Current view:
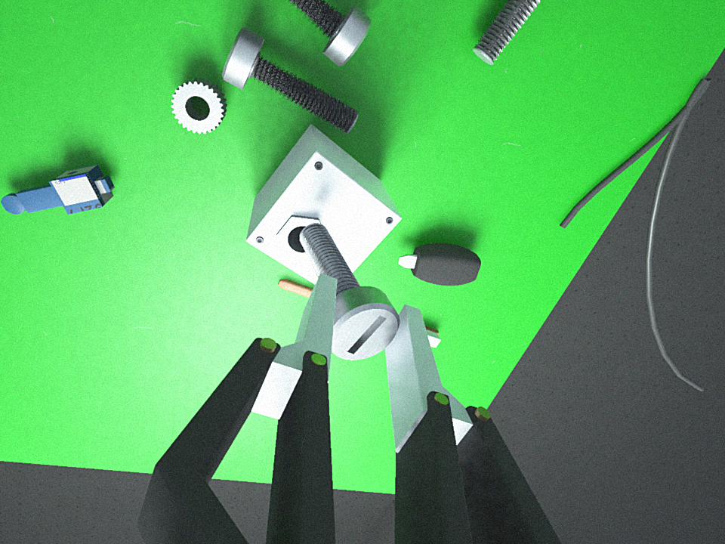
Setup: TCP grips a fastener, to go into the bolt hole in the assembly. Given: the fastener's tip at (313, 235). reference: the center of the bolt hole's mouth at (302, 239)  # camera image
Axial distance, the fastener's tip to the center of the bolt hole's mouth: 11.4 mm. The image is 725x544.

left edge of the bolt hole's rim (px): (287, 240)
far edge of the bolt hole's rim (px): (303, 253)
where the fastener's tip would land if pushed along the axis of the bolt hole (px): (312, 226)
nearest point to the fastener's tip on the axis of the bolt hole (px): (303, 248)

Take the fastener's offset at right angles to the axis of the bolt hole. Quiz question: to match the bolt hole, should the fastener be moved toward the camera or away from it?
Away from it

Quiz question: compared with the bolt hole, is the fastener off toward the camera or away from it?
Toward it

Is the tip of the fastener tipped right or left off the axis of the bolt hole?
left

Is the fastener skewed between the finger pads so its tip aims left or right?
left

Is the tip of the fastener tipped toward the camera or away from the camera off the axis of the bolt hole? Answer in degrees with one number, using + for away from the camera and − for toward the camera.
-7
